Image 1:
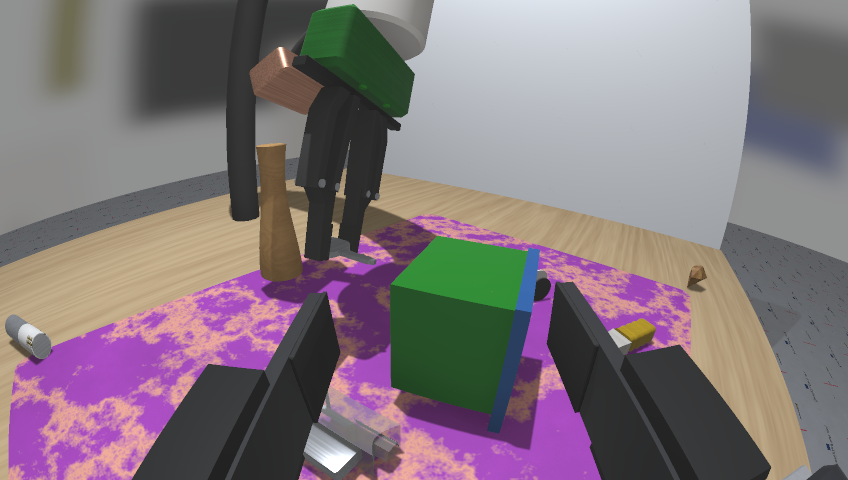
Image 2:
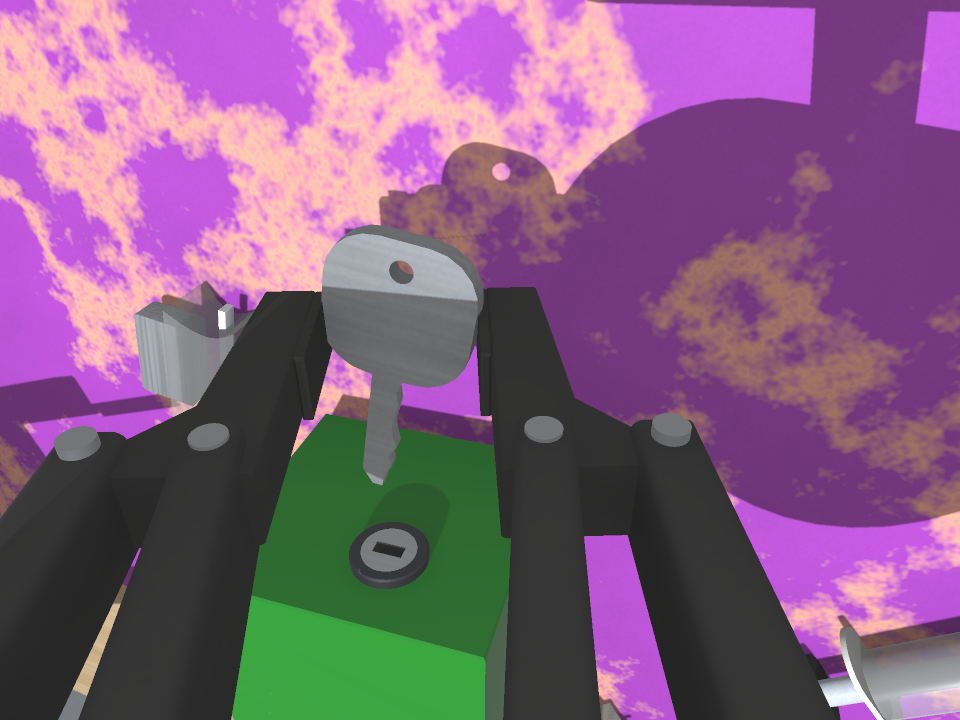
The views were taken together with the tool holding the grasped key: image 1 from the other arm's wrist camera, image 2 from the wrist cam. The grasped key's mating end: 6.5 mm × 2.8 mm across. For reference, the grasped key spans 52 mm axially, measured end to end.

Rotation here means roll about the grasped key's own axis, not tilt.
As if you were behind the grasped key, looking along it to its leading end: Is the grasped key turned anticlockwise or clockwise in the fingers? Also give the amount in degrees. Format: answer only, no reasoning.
clockwise, 16.5°
